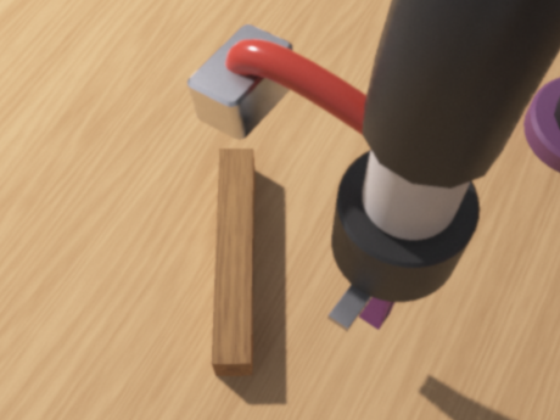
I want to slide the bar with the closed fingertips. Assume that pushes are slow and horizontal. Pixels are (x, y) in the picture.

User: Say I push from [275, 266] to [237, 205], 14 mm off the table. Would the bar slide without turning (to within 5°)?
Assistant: No.
